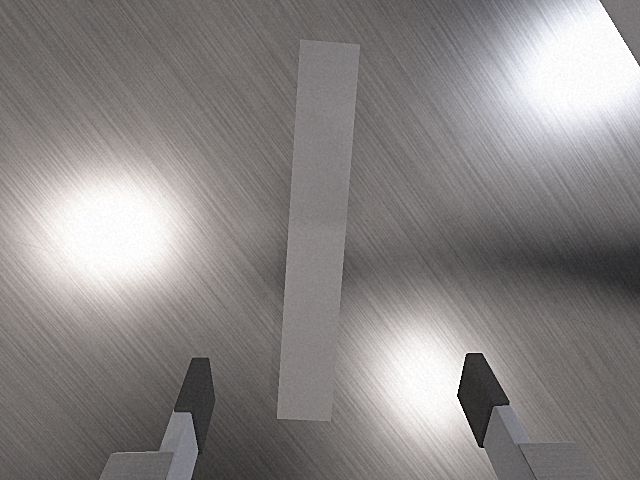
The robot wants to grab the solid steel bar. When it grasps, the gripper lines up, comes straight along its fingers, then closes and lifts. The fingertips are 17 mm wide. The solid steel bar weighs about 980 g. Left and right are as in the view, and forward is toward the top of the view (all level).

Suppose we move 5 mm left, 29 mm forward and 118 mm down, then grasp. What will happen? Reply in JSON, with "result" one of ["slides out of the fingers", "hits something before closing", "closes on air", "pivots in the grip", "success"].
{"result": "success"}

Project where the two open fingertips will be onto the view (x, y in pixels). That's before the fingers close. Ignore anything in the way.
(247, 247) and (381, 246)

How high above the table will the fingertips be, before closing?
5 mm

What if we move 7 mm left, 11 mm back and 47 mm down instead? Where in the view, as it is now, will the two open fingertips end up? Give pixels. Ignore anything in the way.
(223, 355) and (406, 352)

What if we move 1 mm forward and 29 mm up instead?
(186, 428) and (502, 421)

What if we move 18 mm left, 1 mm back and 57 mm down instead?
(201, 327) and (377, 324)

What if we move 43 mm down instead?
(235, 334) and (423, 331)

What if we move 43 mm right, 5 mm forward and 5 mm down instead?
(341, 356) and (577, 352)
